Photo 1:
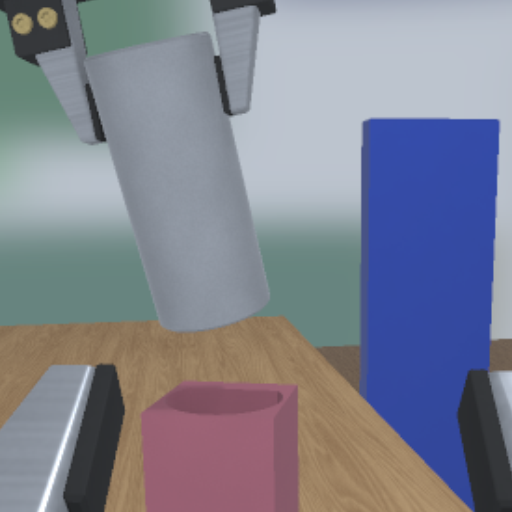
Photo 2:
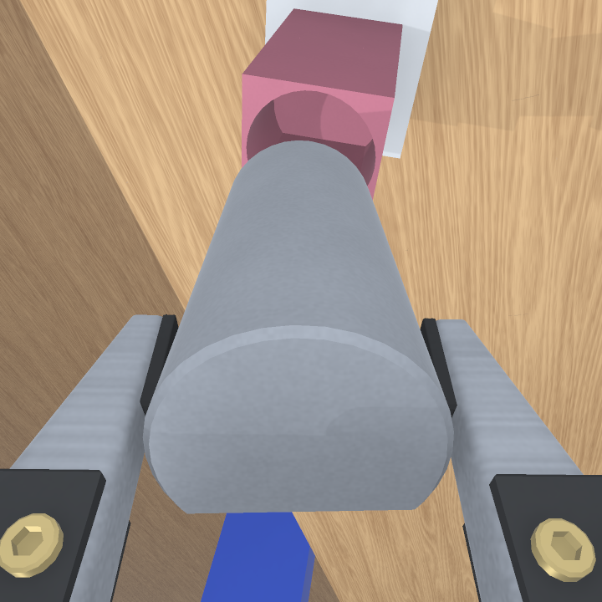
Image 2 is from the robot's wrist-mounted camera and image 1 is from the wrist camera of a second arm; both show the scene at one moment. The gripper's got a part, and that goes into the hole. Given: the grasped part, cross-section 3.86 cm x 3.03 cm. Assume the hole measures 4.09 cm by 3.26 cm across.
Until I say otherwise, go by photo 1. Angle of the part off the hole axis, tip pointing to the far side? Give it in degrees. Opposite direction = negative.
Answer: 10
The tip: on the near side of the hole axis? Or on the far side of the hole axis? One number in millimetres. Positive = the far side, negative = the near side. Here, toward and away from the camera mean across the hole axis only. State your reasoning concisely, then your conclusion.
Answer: Photo 1: tip at [215, 310], hole at [224, 397]
Photo 2: tip at [299, 212], hole at [309, 157]
Let g be the gap along the axis, d the offset away from photo 1's camera, and s the offset to the right in photo 1
s ≈ -2.0 mm
In photo 1 it looks 29.8 mm out along the axis: 0.97 g + 0.26 d = 29.8
In photo 2 it looks 14.3 mm out along the axis: 0.46 g + 0.78 d + 0.43 s = 14.3
Solving: g = 30.3 mm, d = 1.6 mm
Answer: 1.6
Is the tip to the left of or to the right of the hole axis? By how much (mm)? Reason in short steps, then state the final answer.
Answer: Tip at [215, 310], hole at [224, 397]
Gap along the axis ≈ 30.5 mm
Pushed straight in, it lands at [218, 397]
Its miss has a component of 5.9 px left
Scale that way ≈ 2.89 px/mm
Offset = 5.9 / 2.89 = 2.0 mm
Answer: left, 2.0 mm
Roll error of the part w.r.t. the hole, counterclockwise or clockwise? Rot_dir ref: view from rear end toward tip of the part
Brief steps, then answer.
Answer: Across its tip, its midline runs from [164, 320] to [267, 301]
Matched to the hole, that would run from [166, 317] to [266, 303]
So it's rolled about 7° counterclockwise
Answer: counterclockwise
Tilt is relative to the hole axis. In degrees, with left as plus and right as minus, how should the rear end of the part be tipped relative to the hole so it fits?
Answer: -12°
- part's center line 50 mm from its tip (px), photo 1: [177, 164]
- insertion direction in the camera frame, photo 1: [0.01, 0.98, 0.21]
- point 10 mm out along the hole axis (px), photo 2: [304, 172]
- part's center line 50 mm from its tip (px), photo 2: [299, 309]
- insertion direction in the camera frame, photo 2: [0.17, -0.67, 0.72]
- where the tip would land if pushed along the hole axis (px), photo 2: [316, 161]
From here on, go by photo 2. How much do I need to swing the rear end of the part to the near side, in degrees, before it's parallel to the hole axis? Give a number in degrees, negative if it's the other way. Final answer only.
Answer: -14
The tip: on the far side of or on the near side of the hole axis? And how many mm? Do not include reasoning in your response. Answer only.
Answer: far side, 0.3 mm
